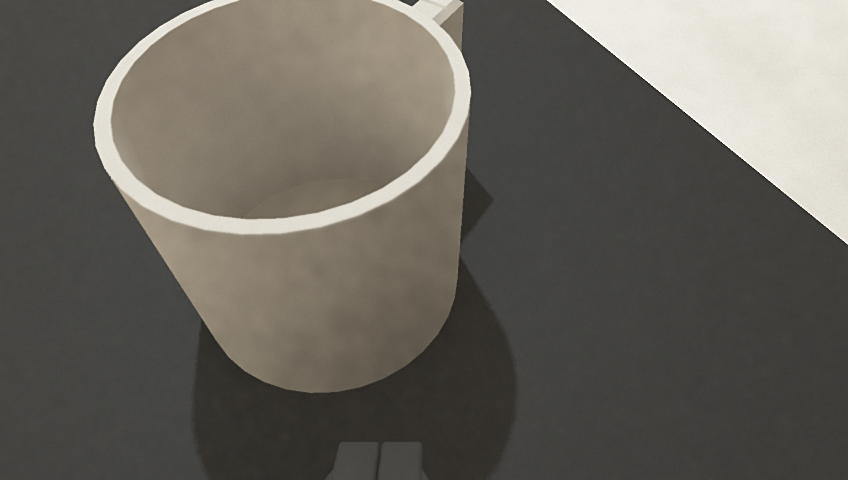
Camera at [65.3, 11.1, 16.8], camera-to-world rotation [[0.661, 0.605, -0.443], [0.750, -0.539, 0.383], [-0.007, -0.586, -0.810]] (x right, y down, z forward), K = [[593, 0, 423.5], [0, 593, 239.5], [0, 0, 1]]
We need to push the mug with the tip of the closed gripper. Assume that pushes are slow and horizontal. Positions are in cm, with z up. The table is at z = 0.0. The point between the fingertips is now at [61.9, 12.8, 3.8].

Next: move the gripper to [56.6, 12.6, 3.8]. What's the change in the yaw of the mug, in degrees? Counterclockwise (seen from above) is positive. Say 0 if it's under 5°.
-11
